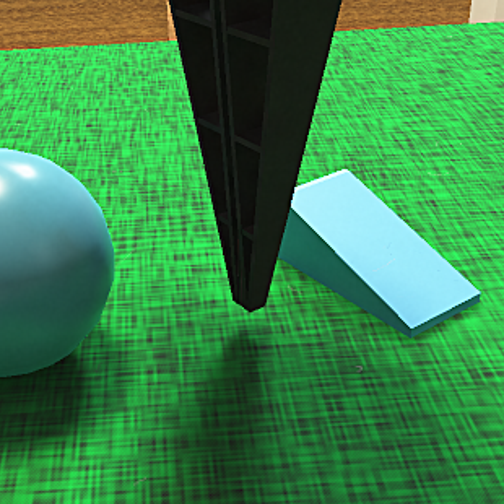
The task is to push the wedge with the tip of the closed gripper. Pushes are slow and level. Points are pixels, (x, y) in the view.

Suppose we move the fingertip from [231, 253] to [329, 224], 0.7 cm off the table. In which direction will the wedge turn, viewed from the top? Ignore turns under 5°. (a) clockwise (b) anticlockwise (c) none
a
